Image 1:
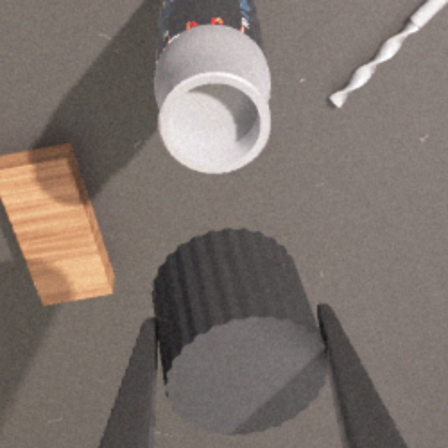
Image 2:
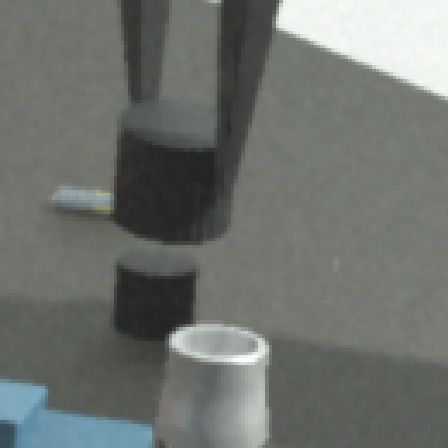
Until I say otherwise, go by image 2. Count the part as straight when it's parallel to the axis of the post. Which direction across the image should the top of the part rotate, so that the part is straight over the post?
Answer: Left

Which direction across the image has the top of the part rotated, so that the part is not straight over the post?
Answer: Right

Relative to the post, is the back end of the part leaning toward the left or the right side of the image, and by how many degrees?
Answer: Toward the right side, 2 degrees

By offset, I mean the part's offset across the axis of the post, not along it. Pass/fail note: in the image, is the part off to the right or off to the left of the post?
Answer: Off to the left

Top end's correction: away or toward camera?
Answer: away

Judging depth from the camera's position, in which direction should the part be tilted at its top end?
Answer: Away from the camera's position

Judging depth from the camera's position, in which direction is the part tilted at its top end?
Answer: Toward the camera's position

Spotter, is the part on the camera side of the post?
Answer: Yes

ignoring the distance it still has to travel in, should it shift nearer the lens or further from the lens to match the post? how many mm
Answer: further from the lens, 12 mm

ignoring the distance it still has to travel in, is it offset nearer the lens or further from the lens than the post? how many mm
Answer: nearer the lens, 12 mm
